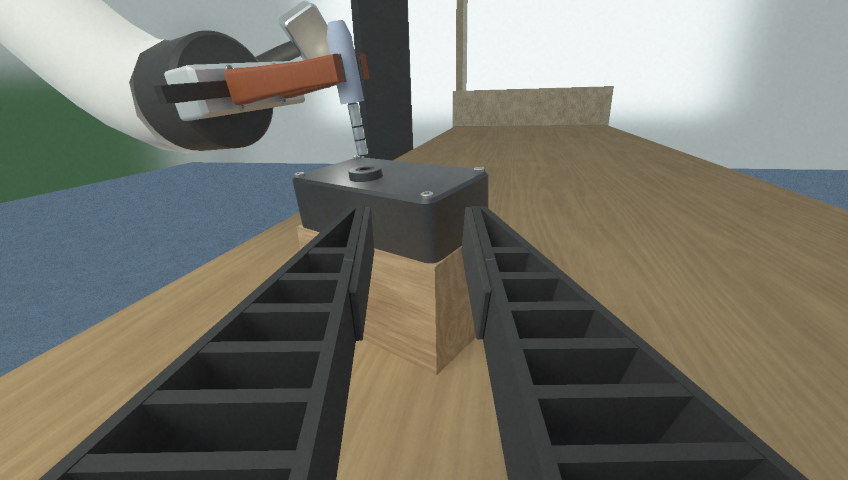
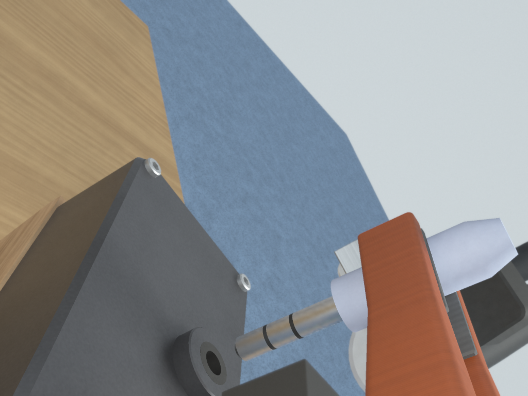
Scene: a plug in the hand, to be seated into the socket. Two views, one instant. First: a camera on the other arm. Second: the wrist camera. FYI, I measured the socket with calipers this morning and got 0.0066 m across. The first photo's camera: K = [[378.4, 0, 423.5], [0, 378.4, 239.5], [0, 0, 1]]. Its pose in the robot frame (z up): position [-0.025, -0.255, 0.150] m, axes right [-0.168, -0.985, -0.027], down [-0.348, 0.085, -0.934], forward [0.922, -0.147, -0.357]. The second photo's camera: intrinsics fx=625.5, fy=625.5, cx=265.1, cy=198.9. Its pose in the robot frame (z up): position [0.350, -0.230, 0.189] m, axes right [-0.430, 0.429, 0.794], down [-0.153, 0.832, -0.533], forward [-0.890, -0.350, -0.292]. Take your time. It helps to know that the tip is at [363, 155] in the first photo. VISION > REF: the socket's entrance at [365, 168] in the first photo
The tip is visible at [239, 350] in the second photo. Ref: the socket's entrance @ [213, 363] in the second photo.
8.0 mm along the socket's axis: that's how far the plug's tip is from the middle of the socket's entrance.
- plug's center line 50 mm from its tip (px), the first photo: [344, 63]
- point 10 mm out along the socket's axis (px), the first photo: [362, 152]
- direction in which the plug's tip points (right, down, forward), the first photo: [0.14, 0.91, 0.38]
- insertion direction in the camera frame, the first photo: [0.08, 0.91, 0.42]
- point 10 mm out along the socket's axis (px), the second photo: [246, 346]
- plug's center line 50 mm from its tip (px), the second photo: [422, 272]
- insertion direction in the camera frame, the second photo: [-0.84, 0.47, 0.26]
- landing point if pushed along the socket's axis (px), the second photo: [213, 362]
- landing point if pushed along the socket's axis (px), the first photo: [365, 168]

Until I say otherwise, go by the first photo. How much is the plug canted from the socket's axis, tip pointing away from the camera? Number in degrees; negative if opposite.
-3

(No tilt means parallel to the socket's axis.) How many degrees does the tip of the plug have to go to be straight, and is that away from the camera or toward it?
3°, away from the camera

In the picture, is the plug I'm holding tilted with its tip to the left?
No

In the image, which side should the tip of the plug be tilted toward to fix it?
Left

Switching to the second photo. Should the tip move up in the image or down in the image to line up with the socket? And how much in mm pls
0 mm

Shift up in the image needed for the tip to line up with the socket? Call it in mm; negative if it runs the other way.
0
